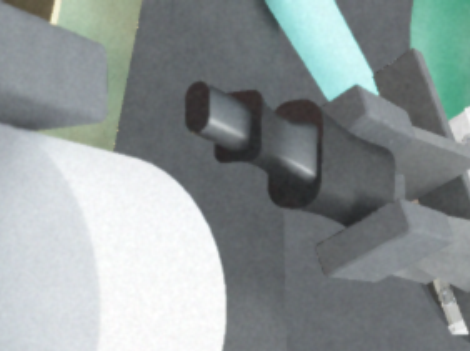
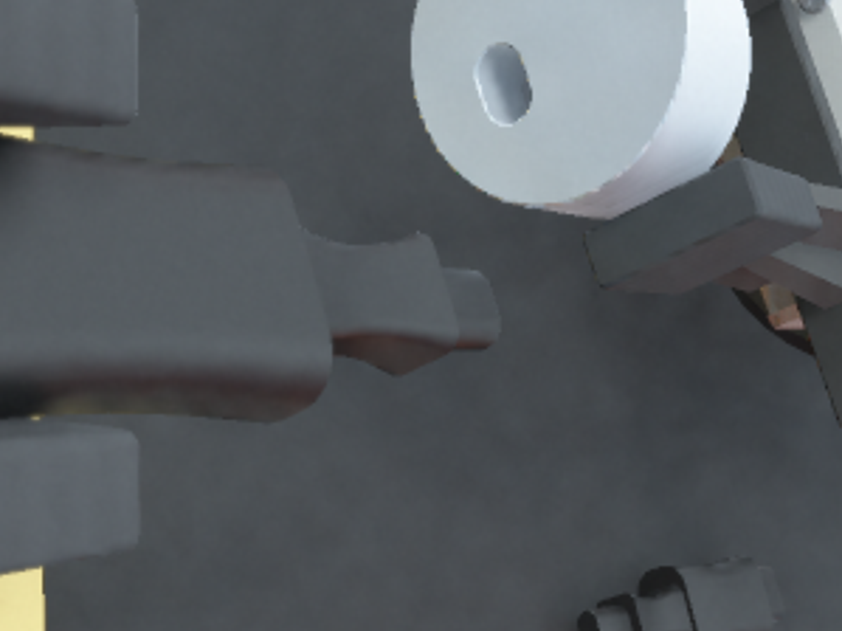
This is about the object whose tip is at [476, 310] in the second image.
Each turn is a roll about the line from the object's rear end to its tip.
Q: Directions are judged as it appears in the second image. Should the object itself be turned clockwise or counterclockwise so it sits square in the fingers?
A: Clockwise
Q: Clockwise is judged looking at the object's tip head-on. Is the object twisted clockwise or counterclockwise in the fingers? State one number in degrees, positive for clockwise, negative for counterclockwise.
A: 24
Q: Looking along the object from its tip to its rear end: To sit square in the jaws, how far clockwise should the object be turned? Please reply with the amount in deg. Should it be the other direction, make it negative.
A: -24
